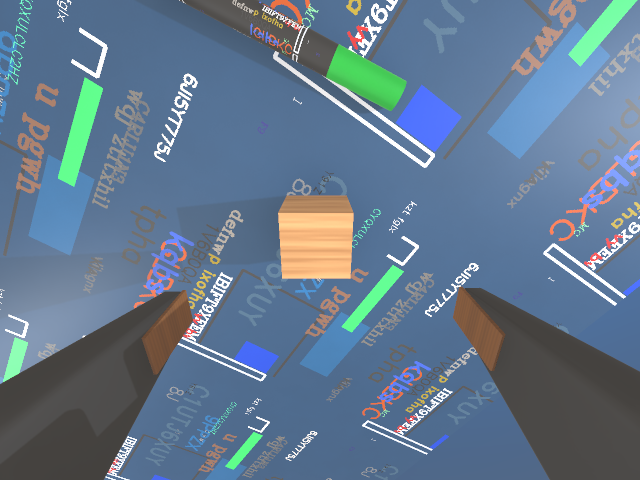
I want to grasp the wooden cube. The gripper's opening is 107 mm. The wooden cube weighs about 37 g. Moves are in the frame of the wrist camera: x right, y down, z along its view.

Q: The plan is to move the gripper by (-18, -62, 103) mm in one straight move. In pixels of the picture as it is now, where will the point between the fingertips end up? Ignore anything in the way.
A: (298, 193)

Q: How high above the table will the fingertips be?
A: -33 mm

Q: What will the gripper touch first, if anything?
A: The table

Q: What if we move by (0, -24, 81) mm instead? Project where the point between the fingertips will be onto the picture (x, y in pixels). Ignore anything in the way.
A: (321, 242)

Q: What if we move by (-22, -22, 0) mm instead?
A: (266, 248)

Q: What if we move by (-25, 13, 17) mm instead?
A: (268, 323)

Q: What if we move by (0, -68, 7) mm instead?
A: (322, 141)

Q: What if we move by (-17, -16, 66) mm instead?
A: (294, 254)

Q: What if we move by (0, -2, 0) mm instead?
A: (322, 298)

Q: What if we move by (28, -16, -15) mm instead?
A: (402, 269)

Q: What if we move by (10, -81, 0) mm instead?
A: (348, 102)
